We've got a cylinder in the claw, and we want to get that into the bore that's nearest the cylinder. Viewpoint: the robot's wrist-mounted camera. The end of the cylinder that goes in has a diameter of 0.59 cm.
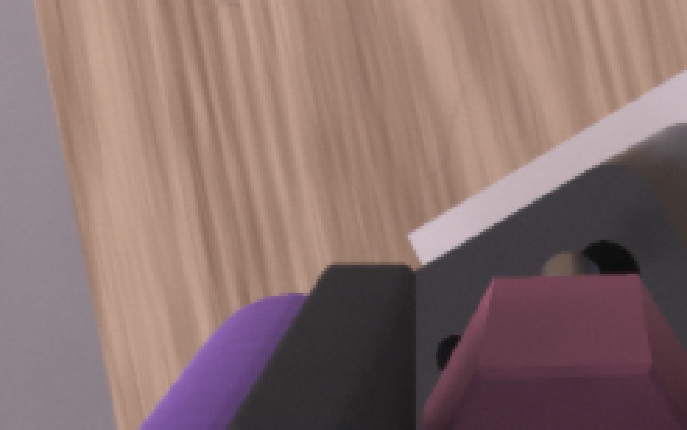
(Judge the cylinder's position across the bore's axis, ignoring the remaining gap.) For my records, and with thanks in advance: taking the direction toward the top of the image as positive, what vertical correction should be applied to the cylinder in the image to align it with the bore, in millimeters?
-1.7 mm
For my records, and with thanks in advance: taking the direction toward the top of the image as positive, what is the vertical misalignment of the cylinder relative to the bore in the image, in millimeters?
+1.7 mm
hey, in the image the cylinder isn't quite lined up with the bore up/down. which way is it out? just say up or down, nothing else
up
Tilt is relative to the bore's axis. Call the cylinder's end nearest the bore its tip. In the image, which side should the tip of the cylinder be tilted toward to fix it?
Right
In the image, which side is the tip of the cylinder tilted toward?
Left
